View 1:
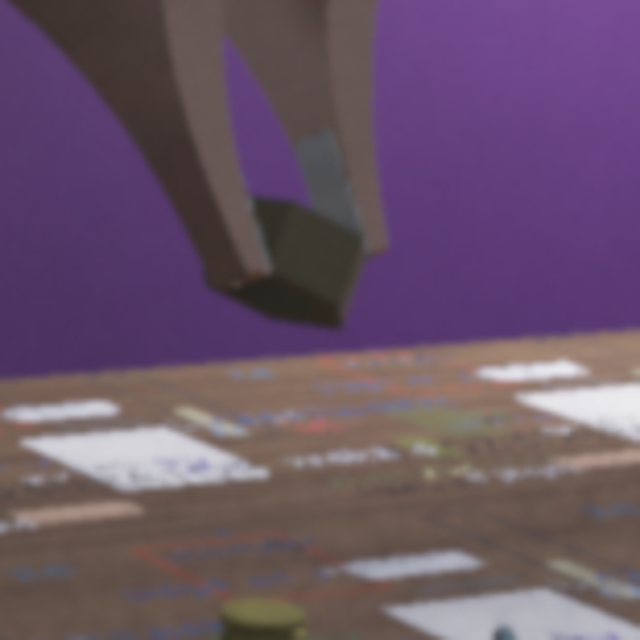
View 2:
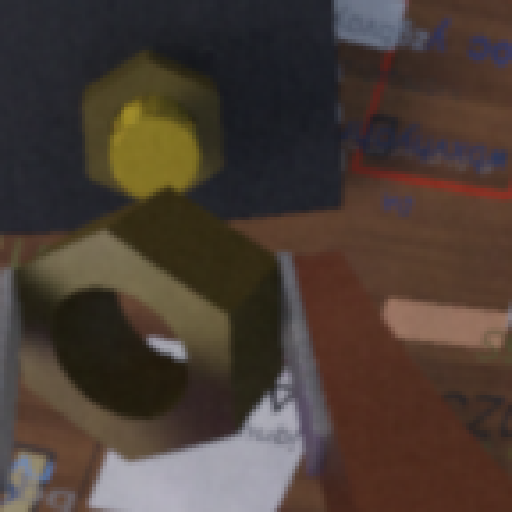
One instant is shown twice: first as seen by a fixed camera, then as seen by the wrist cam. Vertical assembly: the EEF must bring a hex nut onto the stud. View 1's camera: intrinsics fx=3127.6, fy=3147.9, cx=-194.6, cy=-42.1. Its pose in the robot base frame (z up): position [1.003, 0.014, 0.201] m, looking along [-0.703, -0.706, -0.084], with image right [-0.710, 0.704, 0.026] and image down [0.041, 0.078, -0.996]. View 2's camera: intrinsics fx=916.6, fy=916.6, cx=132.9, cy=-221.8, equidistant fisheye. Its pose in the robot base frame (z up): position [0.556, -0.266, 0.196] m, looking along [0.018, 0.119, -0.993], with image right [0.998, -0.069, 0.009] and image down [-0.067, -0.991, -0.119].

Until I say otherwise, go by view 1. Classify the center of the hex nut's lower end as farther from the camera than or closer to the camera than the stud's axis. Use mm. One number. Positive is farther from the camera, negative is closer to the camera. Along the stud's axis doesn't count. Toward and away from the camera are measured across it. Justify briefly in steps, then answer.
View 1: leading end at [271, 297], stud at [263, 610]
View 2: leading end at [179, 300], stud at [156, 159]
Let g be the gap along the axis, d the offset away from view 1's camera, and s the offset to the right in view 1
s ≈ -0.8 mm
In view 1 it looks 54.0 mm out along the axis: 0.96 g + 0.28 d = 54.0
In view 2 it looks 0.7 mm across the axis (right is positive): -0.83 d - 0.56 s = 0.7
Solving: g = 56.3 mm, d = -0.3 mm
So: -0.3

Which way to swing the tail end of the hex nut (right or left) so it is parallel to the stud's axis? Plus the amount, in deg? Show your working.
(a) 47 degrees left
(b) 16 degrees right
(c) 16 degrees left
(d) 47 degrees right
Leading end at [271, 297]
10 mm back along its center line: [289, 245]
If it were straight, that would be at [273, 240]
The difference has a component of 16.0 px right
At about 5.72 px/mm, that's 16.0 / 5.72 = 2.8 mm
Its tail end leans asin(2.8 / 10) = 16° that way, so its leading end points left
So: c

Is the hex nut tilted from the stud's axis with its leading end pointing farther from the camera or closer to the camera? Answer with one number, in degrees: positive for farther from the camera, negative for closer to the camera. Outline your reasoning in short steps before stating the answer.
If it were straight, the hex nut would be seen about 79° from end-on
It's seen about 106° from end-on
Its tail end leans 106 - 79 = 27° farther from the camera, so its leading end points closer to the camera
So: -27
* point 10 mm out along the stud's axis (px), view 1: [265, 555]
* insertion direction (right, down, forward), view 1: [-0.03, 1.00, 0.08]
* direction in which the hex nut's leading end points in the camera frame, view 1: [-0.37, 0.88, -0.31]
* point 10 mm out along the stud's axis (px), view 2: [158, 176]
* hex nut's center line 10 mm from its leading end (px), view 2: [134, 339]
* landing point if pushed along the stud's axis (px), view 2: [160, 161]
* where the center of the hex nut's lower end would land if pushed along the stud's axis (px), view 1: [258, 611]

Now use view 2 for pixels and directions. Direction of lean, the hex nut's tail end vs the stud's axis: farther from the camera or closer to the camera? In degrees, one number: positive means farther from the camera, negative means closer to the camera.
0
